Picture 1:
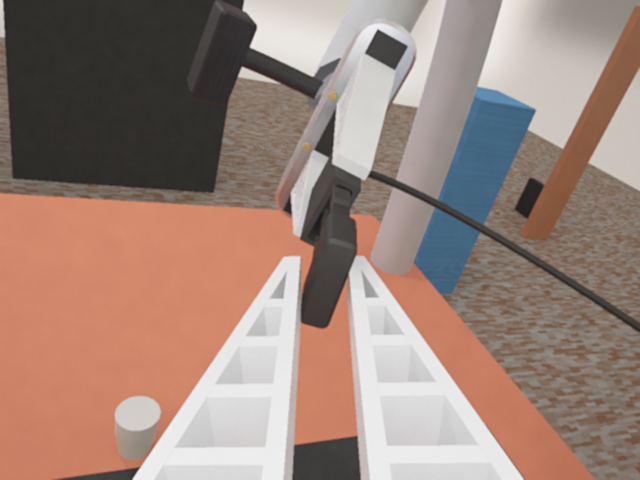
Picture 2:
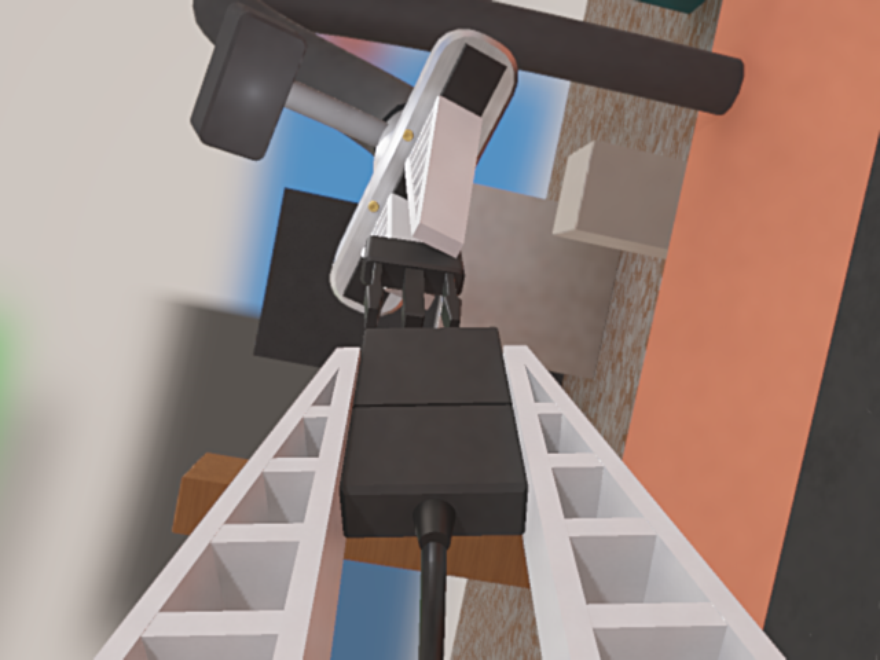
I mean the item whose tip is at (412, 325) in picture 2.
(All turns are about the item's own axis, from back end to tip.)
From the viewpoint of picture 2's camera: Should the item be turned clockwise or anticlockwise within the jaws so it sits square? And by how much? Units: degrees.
clockwise, 18°

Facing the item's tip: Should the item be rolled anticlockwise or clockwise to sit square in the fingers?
clockwise

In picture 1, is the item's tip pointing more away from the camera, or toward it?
away

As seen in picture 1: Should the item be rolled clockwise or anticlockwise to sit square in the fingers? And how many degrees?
anticlockwise, 18°
